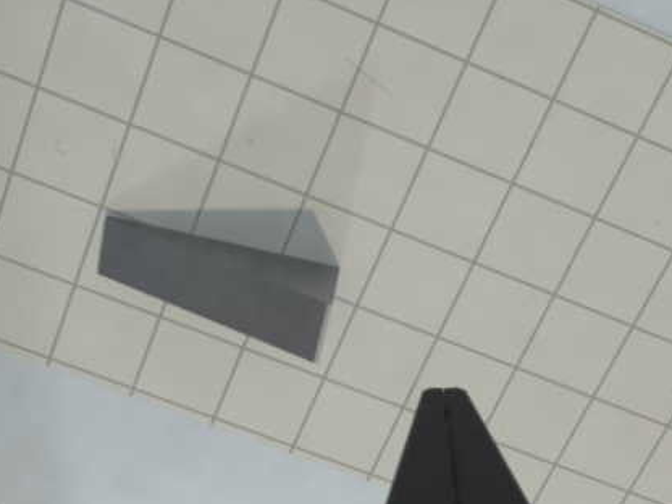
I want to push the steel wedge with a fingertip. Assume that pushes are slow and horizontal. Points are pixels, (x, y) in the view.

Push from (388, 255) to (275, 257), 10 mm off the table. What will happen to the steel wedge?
It slides along with almost no turn.
